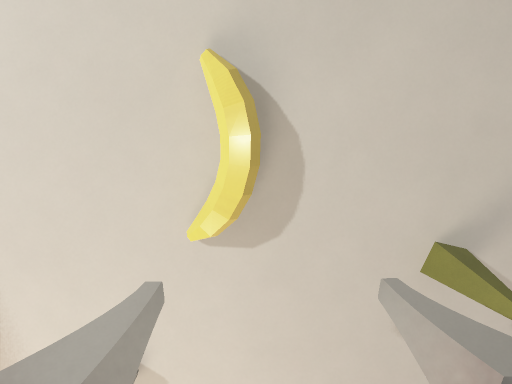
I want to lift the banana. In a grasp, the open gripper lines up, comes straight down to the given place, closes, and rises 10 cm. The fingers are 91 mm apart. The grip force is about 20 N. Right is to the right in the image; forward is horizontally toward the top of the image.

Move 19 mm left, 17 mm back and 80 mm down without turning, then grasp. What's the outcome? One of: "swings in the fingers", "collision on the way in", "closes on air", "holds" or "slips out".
slips out

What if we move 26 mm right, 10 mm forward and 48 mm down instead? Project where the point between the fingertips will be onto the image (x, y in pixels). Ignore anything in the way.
[307, 221]

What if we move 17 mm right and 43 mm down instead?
[294, 240]

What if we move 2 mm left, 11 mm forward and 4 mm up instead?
[269, 273]

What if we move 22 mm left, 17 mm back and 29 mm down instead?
[226, 280]
